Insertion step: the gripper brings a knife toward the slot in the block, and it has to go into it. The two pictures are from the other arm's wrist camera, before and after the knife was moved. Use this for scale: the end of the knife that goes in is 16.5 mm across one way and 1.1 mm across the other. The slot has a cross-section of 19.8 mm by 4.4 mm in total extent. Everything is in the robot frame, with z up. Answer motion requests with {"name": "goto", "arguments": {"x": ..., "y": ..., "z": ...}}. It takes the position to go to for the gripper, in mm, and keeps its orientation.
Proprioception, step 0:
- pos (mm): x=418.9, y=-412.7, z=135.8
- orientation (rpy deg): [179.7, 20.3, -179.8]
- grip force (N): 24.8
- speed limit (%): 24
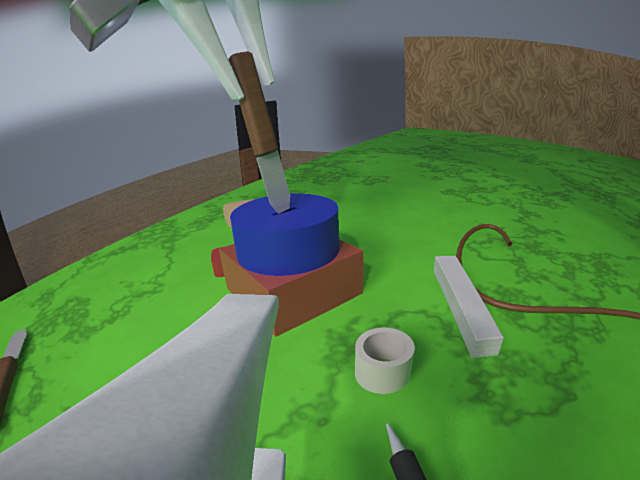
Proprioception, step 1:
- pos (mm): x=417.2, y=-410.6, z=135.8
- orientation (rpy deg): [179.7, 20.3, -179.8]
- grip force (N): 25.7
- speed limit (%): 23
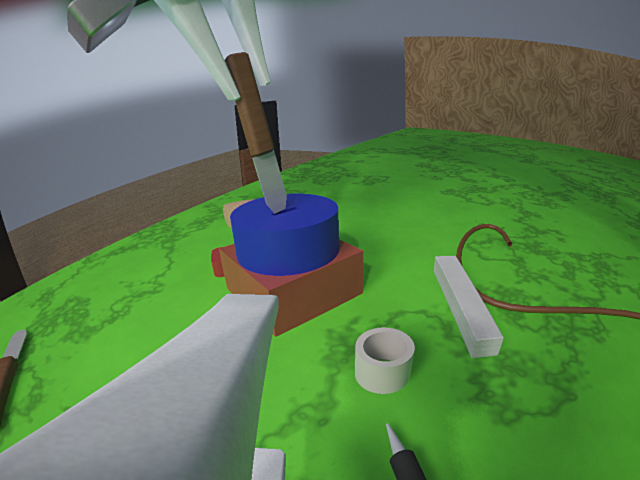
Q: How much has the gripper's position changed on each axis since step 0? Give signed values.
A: x=-1.7, y=2.1, z=0.0

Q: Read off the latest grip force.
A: 25.7 N

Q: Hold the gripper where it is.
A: {"name": "goto", "arguments": {"x": 417.2, "y": -410.6, "z": 135.8}}
